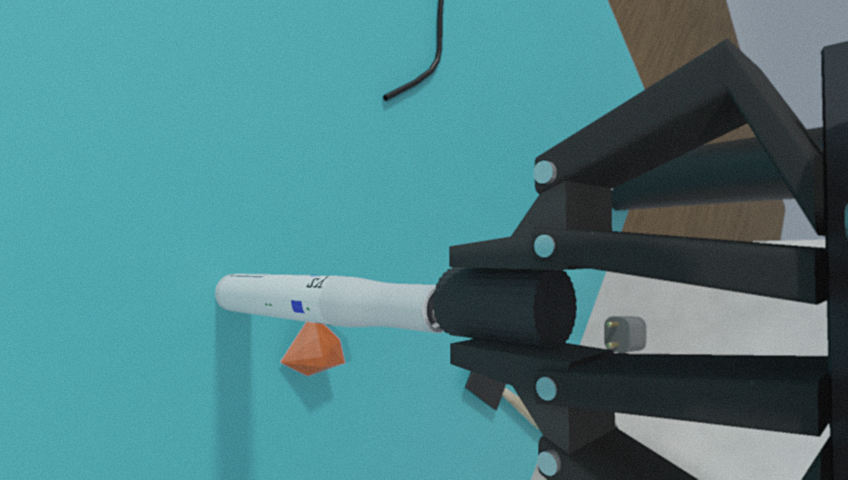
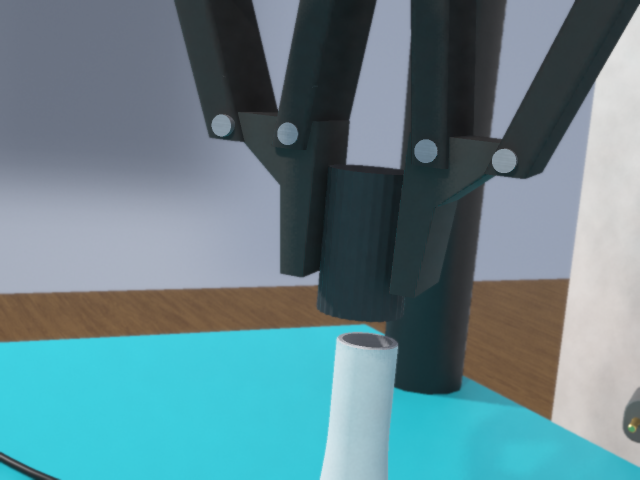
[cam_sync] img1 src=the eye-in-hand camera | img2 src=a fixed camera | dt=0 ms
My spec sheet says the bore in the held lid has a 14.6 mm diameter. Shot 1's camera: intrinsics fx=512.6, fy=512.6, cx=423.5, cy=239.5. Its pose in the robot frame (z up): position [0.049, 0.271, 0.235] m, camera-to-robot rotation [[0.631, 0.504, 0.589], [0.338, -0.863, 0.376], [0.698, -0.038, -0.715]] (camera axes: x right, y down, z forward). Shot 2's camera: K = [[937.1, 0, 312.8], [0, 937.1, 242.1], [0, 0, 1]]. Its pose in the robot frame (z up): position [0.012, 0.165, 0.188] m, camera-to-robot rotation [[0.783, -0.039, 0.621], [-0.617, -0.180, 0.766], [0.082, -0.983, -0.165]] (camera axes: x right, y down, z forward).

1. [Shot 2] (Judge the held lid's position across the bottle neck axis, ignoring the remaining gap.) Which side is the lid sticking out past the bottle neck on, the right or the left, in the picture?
left
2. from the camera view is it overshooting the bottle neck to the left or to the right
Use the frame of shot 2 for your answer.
to the left
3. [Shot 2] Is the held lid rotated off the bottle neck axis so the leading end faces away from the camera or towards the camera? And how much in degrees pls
0°
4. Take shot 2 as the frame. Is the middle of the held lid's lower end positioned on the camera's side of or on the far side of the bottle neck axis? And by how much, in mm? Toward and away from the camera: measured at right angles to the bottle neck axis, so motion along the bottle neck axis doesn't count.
1.1 mm to the far side
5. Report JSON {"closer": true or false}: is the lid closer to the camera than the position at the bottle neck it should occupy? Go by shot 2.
{"closer": false}
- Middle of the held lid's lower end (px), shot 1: [456, 301]
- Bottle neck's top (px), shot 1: [440, 309]
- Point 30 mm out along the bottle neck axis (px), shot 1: [530, 316]
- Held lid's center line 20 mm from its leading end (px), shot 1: [517, 304]
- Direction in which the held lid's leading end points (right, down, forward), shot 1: [-0.70, 0.04, 0.71]
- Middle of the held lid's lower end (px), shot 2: [359, 310]
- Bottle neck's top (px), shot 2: [367, 340]
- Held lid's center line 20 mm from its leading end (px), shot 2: [368, 219]
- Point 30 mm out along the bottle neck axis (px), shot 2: [380, 203]
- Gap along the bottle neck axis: 6.0 mm
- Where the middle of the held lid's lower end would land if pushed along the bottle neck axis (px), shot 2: [357, 337]
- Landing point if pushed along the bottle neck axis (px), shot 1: [441, 300]
